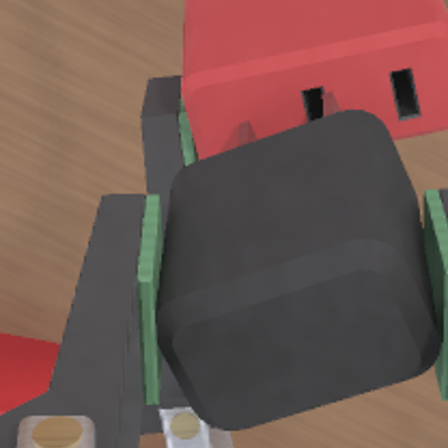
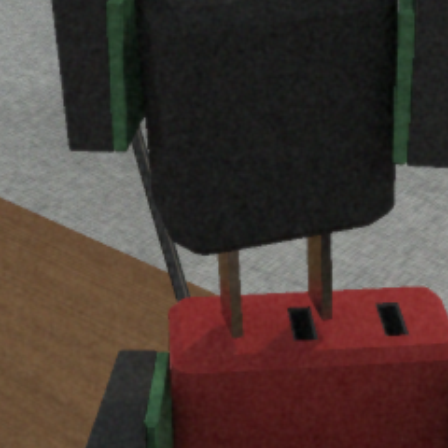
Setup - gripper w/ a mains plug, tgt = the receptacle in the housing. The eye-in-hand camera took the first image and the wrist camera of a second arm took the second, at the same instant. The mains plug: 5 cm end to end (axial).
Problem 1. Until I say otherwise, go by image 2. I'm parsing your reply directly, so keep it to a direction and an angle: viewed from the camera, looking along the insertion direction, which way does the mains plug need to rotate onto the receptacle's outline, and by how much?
clockwise 10°
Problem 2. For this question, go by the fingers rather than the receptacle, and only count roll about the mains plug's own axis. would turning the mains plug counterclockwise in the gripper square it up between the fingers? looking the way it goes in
no
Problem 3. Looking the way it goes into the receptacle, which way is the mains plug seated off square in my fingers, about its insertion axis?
Counterclockwise
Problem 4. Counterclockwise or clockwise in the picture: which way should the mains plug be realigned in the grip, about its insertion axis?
clockwise
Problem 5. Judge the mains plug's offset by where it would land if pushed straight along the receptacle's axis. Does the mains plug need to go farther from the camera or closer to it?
Farther from the camera, by 1.8 mm.
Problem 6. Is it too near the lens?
Yes
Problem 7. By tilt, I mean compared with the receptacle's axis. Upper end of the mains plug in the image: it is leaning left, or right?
left
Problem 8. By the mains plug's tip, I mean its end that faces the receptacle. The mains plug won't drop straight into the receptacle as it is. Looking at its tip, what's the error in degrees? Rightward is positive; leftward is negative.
+3°
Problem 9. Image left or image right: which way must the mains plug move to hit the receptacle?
Image right
